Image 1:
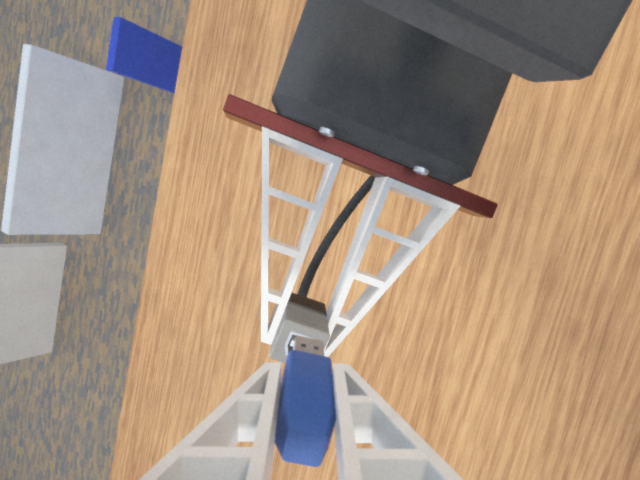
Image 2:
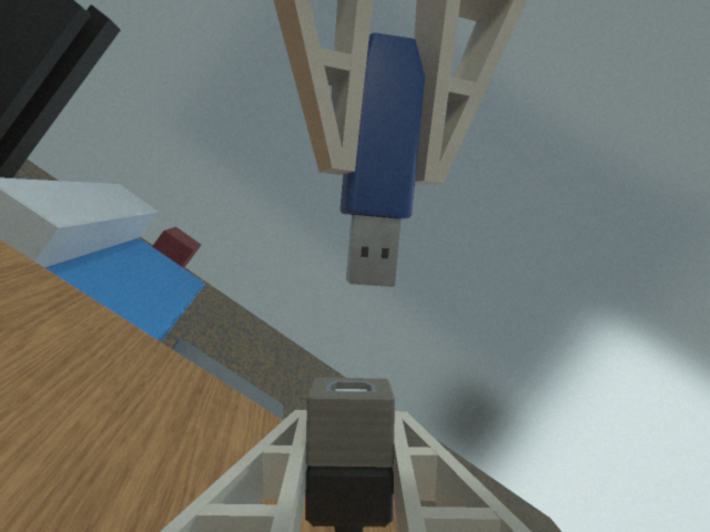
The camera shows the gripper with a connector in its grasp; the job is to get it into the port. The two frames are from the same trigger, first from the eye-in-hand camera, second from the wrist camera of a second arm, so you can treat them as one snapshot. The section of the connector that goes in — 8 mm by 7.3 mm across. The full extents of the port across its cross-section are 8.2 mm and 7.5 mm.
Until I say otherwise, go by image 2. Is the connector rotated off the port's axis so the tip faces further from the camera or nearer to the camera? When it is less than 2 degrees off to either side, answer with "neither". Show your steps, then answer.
Tip at (368, 283)
30 mm back along its center line: (383, 112)
If it were straight, that would be at (370, 115)
The difference has a component of 4.0 px nearer to the camera
At about 1.81 px/mm, that's 4.0 / 1.81 = 2.2 mm
Its tail end leans asin(2.2 / 30) = 4° that way, so its tip points further from the camera
Answer: Further
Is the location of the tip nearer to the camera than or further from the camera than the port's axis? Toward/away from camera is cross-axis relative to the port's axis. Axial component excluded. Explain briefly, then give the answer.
Image 2: tip at (368, 283), port at (351, 386)
Image 1: tip at (307, 349), port at (299, 346)
Let g be the gap along the axis, d the offset away from image 2's camera, and s the offset to the right in image 2
s ≈ 3.0 mm
In image 2 it looks 18.0 mm out along the axis: 0.97 g + 0.24 d = 18.0
In image 1 it looks 0.7 mm out along the axis: 0.53 g + 0.78 d - 0.33 s = 0.7
Solving: g = 21.7 mm, d = -12.6 mm
Answer: Nearer
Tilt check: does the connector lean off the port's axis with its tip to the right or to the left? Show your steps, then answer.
Tip at (368, 283)
30 mm back along its center line: (383, 112)
If it were straight, that would be at (370, 115)
The difference has a component of 12.2 px to the right
At about 5.67 px/mm, that's 12.2 / 5.67 = 2.2 mm
Its tail end leans asin(2.2 / 30) = 4° that way, so its tip points to the left
Answer: Left
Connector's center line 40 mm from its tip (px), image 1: (304, 442)
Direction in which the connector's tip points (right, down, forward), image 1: [-0.02, -0.22, 0.98]
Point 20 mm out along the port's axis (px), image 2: (352, 288)
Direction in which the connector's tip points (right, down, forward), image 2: [-0.09, 0.99, 0.07]
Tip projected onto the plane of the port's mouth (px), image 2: (366, 403)
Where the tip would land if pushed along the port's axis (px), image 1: (305, 313)
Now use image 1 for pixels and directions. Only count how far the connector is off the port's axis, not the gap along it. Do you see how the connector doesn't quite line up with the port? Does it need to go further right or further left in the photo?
It needs to go further left.
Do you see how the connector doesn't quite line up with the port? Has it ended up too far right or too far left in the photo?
It's ended up too far right.
